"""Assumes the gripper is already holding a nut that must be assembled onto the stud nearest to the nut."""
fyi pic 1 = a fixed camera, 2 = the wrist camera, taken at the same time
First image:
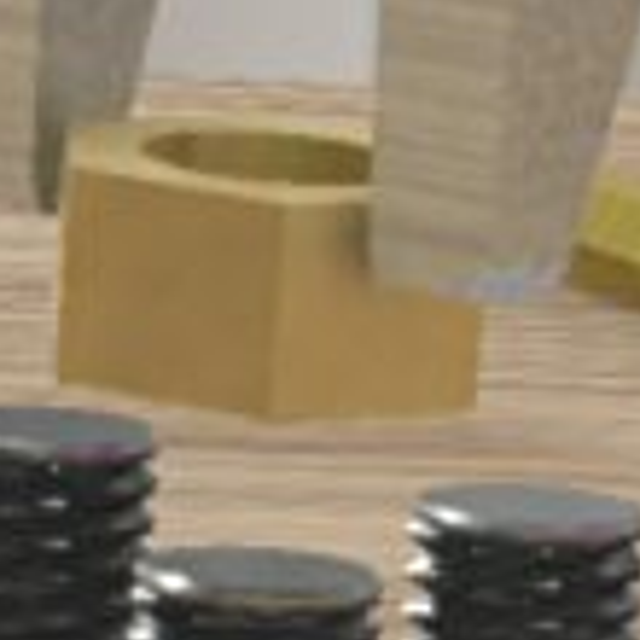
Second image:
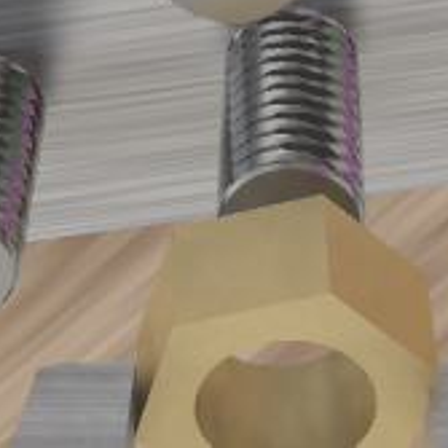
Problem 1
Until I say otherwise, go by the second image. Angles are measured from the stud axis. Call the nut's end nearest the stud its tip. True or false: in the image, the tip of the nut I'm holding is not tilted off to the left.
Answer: False
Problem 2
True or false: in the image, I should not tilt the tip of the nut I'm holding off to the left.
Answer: True
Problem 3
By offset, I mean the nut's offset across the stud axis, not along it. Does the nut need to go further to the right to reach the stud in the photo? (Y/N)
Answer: Y
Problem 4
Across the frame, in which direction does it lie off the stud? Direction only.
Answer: left
